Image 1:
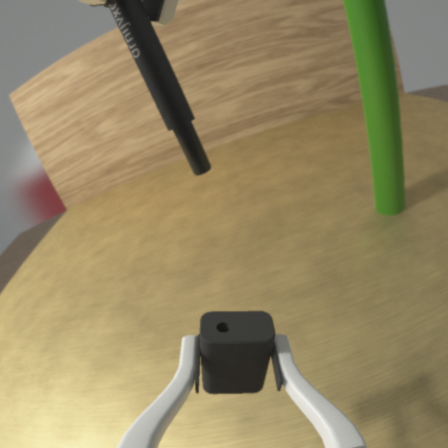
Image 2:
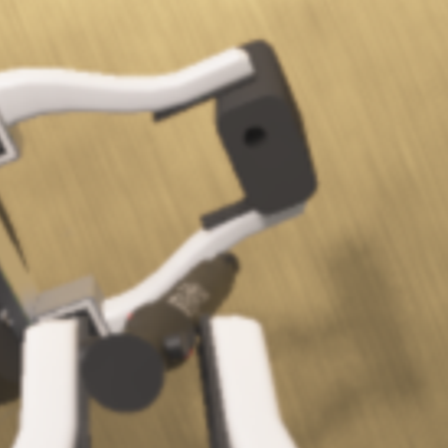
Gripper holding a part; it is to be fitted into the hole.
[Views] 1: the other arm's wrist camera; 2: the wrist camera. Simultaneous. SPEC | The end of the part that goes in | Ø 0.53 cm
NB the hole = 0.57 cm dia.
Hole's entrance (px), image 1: (223, 327)
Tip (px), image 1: (202, 171)
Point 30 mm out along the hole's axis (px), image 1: (225, 268)
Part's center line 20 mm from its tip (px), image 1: (171, 102)
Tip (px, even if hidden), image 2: (225, 265)
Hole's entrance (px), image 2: (255, 137)
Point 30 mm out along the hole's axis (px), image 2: (262, 193)
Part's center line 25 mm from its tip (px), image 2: (198, 295)
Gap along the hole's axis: 6.60 cm
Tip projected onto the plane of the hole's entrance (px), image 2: (220, 122)
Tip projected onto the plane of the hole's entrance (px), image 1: (206, 338)
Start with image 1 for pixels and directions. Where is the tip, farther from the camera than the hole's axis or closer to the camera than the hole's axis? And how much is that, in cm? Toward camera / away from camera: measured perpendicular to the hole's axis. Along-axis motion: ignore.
0.62 cm closer
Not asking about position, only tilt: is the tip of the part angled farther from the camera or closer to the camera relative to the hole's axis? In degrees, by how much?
3.0 deg farther
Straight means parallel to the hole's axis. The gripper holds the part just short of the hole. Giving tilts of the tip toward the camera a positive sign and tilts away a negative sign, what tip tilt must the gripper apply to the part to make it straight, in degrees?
+3.0°
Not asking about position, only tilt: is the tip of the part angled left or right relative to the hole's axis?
Right
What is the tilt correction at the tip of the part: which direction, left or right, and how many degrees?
Left, 22.1°
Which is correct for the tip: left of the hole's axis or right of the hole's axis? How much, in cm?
0.66 cm left
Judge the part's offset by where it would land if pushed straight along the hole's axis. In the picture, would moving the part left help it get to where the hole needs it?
No
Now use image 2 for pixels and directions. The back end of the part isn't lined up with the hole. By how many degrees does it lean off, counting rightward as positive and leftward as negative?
-8.9°
